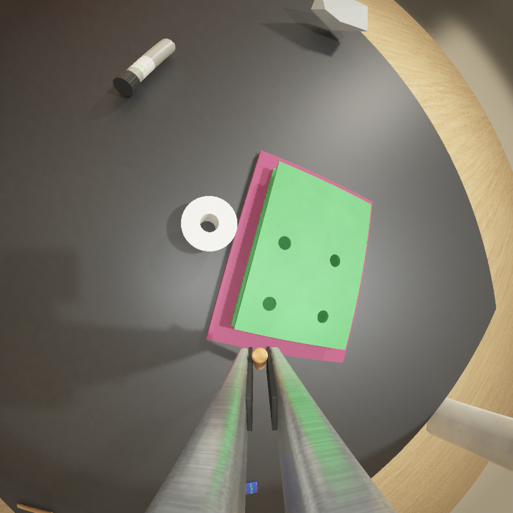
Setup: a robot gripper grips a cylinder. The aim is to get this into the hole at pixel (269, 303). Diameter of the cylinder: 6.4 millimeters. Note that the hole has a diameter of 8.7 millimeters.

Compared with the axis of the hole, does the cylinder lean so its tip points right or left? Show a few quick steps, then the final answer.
Tip at (259, 364)
50 mm back along its center line: (259, 355)
If it were straight, that would be at (294, 399)
The difference has a component of 30.6 px left
At about 2.34 px/mm, that's 30.6 / 2.34 = 13.1 mm
Its rear end leans asin(13.1 / 50) = 15° that way, so its tip points right
Final answer: Right

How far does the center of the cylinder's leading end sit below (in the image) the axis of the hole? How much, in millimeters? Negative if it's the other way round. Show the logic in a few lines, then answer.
Tip at (259, 364), hole at (269, 303)
Gap along the axis ≈ 2.7 mm
Pushed straight in, it lands at (258, 363)
Its miss has a component of 59.1 px down in the image
Scale that way ≈ 1.61 px/mm
Offset = 59.1 / 1.61 = 36.7 mm
Final answer: +36.7

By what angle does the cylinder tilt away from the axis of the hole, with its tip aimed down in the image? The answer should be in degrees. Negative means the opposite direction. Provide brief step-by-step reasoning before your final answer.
Tip at (259, 364)
50 mm back along its center line: (259, 355)
If it were straight, that would be at (294, 399)
The difference has a component of 43.2 px up in the image
At about 2.2 px/mm, that's 43.2 / 2.2 = 19.6 mm
Its rear end leans asin(19.6 / 50) = 23° that way, so its tip points down in the image
Final answer: +23
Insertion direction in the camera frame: [-0.26, 0.12, 0.96]
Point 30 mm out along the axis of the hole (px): (289, 308)
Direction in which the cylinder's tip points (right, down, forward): [0.02, 0.50, 0.87]
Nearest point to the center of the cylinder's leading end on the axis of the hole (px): (271, 304)
